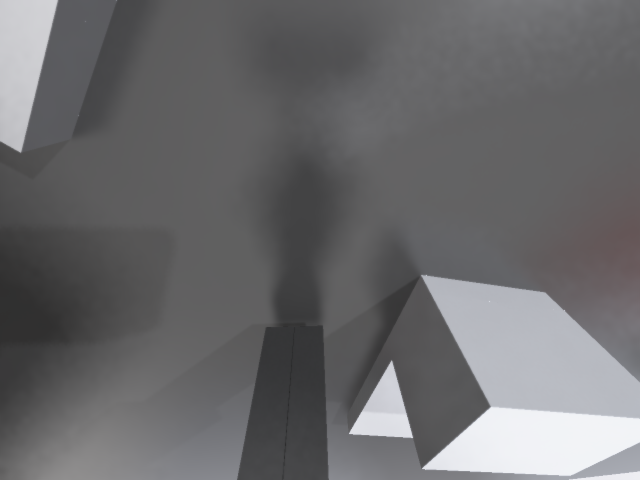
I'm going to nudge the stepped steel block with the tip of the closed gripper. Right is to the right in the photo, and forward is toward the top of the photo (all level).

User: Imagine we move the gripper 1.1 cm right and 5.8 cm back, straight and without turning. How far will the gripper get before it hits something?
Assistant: All the way

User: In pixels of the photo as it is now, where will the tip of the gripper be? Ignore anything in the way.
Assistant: (322, 409)

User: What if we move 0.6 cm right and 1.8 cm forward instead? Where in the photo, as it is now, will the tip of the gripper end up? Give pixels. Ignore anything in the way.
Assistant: (310, 308)

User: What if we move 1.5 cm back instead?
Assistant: (297, 361)
